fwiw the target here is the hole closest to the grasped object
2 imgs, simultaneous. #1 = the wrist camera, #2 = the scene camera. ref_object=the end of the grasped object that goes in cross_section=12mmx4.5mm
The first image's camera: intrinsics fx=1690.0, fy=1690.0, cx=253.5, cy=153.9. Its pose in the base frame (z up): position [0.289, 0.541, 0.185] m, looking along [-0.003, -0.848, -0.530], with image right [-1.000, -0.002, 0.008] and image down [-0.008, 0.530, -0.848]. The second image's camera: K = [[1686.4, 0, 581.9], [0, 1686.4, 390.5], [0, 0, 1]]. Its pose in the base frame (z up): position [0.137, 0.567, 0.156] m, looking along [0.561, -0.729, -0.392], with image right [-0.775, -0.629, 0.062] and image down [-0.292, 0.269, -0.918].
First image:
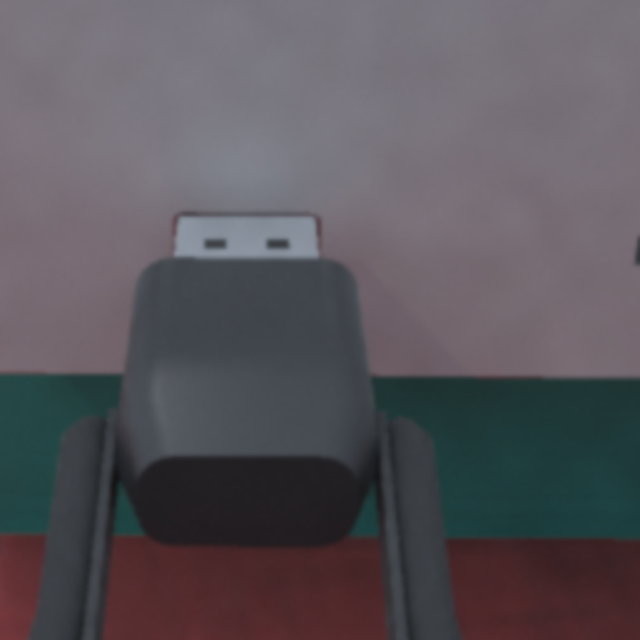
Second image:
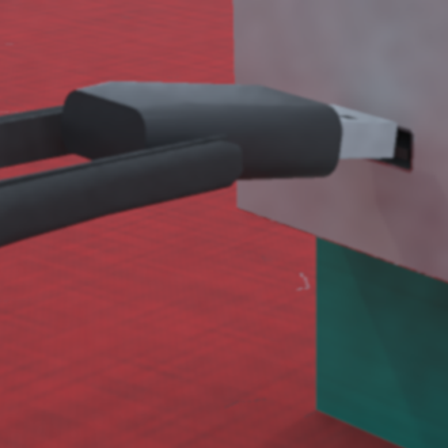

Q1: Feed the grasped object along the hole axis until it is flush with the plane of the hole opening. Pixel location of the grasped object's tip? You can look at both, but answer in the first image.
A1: (246, 222)
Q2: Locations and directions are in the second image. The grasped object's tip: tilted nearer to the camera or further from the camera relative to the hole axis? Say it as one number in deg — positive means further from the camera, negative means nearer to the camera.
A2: 4
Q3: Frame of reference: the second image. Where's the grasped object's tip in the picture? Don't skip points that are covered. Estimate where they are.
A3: (362, 130)
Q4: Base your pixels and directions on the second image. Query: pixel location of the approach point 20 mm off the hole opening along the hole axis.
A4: (257, 168)
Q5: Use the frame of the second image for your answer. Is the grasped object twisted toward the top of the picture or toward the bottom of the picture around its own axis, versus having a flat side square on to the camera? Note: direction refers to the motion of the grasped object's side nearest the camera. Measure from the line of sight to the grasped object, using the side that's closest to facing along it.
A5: down
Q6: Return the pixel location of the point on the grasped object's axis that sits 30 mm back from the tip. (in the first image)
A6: (247, 421)
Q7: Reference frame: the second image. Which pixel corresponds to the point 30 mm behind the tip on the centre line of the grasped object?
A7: (175, 131)
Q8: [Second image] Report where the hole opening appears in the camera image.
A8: (377, 141)
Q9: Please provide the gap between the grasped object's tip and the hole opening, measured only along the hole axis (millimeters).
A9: 2.6 mm
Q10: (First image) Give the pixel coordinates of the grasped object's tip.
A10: (246, 238)
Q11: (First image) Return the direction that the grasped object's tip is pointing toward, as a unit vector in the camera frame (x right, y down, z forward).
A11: [-0.01, -0.39, 0.92]
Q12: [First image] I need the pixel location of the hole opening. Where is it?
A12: (247, 239)
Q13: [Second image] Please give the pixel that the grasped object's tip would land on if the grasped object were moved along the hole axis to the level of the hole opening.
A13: (377, 127)
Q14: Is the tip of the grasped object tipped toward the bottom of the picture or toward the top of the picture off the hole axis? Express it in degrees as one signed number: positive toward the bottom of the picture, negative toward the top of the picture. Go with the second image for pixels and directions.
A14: 8
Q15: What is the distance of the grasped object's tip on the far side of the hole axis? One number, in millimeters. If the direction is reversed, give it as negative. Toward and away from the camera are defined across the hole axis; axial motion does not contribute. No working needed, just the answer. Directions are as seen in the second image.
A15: -0.6
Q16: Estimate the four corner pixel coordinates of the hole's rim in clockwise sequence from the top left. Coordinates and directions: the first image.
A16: (176, 215), (317, 216), (316, 262), (177, 261)
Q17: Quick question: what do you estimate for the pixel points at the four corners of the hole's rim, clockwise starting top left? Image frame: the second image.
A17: (343, 112), (412, 132), (411, 171), (343, 150)
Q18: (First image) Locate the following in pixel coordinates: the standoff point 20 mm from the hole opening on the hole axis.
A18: (245, 383)
